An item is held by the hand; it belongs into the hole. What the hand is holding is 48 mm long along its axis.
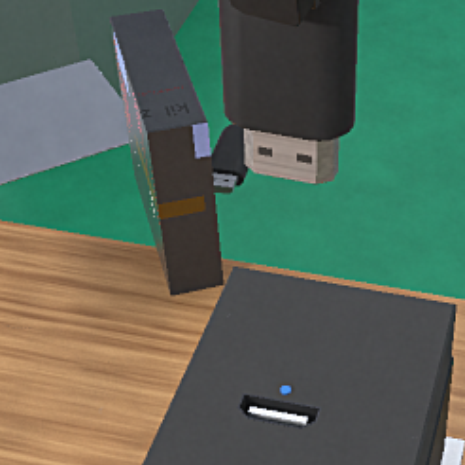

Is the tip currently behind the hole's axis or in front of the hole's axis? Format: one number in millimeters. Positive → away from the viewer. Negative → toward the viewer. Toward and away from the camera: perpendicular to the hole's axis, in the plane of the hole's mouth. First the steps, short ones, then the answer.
Tip at (289, 171), hole at (277, 411)
Gap along the axis ≈ 58.0 mm
Pushed straight in, it lands at (299, 416)
Its miss has a component of 5.8 px toward the viewer
Scale that way ≈ 4.14 px/mm
Offset = 5.8 / 4.14 = 1.4 mm
=> -1.4

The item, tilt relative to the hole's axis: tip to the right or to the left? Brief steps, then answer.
Tip at (289, 171)
20 mm back along its center line: (288, 51)
If it were straight, that would be at (285, 58)
The difference has a component of 3.9 px to the right
At about 7.18 px/mm, that's 3.9 / 7.18 = 0.5 mm
Its top leans asin(0.5 / 20) = 1° that way, so its tip points to the left
=> left

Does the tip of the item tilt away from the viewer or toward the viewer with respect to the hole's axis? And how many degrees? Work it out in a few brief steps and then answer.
Tip at (289, 171)
20 mm back along its center line: (288, 51)
If it were straight, that would be at (285, 58)
The difference has a component of 8.0 px away from the viewer
At about 3.92 px/mm, that's 8.0 / 3.92 = 2.0 mm
Its top leans asin(2.0 / 20) = 6° that way, so its tip points toward the viewer
=> toward, 6 degrees

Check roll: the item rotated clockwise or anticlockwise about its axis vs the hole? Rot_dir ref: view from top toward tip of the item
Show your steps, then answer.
Across its tip, its midline runs from (246, 163) to (333, 180)
Matched to the hole, that would run from (245, 165) to (334, 178)
So it's rolled about 3° clockwise
=> clockwise

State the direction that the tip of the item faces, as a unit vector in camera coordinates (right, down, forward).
[-0.04, 0.79, 0.62]

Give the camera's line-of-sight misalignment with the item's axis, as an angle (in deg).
58 degrees

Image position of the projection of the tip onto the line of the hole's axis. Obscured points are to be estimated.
(263, 167)

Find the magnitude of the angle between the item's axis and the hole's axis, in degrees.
6 degrees
